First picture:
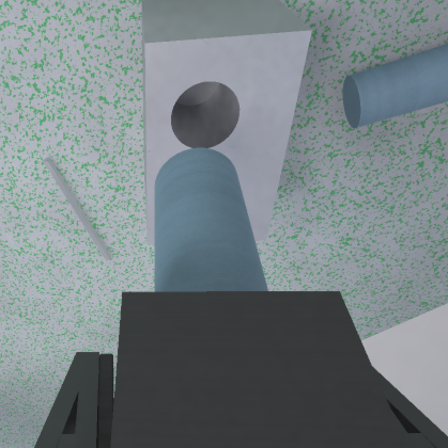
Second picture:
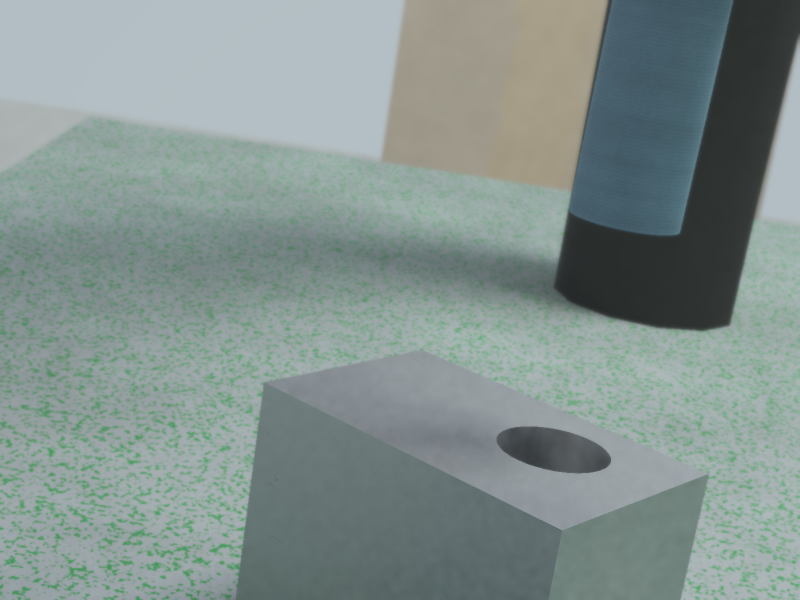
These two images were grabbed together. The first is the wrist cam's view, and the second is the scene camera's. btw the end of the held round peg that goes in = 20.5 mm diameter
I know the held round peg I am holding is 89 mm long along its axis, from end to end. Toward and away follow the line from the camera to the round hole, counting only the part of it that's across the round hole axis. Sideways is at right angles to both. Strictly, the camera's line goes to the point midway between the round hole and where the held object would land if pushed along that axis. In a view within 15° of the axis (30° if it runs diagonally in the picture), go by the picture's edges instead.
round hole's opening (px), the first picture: x=204, y=117
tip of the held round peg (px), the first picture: x=195, y=186
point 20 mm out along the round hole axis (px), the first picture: x=213, y=144
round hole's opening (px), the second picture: x=553, y=449
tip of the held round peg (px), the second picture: x=624, y=220
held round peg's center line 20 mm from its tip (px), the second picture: x=647, y=112
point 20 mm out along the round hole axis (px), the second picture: x=573, y=348
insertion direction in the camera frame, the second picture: [-0.15, 0.95, 0.28]
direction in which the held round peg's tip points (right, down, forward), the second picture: [-0.17, 0.95, 0.25]
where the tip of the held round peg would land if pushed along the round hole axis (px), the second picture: x=579, y=443
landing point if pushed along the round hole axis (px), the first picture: x=181, y=116
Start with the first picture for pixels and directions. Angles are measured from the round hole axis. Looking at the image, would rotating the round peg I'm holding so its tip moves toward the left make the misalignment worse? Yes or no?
No
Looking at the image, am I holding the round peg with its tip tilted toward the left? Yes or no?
No
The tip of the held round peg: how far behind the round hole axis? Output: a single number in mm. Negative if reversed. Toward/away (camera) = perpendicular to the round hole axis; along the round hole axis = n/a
-2.8
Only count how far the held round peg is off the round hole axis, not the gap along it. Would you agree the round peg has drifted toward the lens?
Yes
